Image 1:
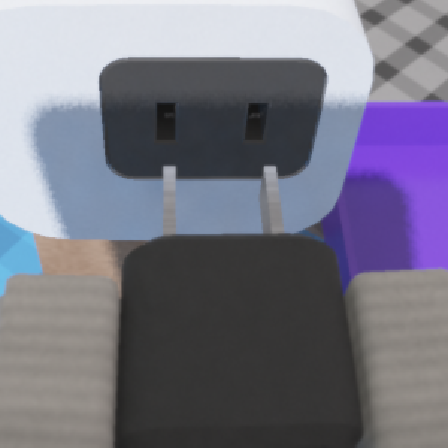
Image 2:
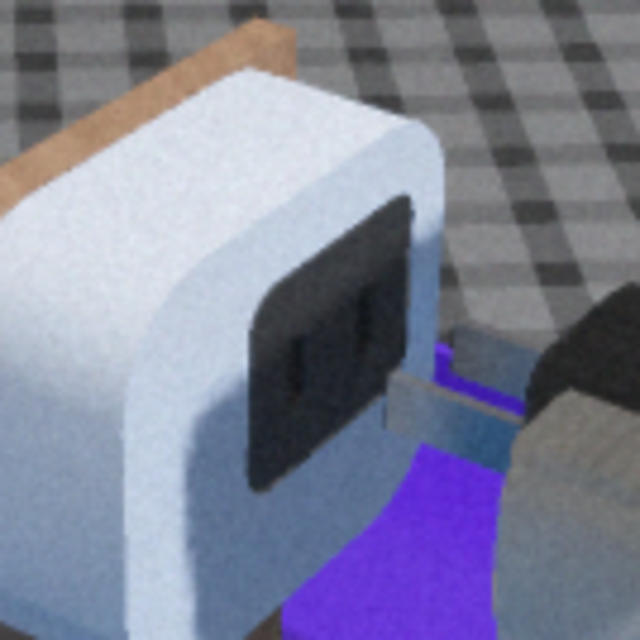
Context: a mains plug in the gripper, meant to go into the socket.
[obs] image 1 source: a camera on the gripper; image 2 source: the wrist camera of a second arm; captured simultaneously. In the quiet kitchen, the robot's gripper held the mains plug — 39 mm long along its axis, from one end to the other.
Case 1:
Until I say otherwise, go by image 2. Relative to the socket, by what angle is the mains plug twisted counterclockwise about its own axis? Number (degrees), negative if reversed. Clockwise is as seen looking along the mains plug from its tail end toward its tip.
0
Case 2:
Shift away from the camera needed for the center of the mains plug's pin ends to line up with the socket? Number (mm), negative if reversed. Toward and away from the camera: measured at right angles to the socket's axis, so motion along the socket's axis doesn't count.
-0.2
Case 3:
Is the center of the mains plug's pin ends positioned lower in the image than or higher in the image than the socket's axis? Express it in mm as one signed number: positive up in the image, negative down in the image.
+0.5
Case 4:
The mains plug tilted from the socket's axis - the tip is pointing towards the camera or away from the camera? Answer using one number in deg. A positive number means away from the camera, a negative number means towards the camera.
0
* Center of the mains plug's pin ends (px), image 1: (218, 180)
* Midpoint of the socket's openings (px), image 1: (211, 124)
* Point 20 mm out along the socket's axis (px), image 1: (218, 243)
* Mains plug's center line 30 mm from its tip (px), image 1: (229, 399)
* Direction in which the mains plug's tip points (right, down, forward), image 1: [0.02, -0.69, 0.72]
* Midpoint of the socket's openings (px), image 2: (332, 342)
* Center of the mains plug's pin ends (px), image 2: (421, 370)
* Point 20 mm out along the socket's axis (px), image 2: (500, 405)
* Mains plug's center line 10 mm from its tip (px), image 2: (506, 402)
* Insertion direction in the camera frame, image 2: [-0.85, -0.34, 0.39]
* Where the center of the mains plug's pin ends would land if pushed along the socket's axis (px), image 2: (335, 338)
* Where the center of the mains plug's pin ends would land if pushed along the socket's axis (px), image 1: (214, 122)
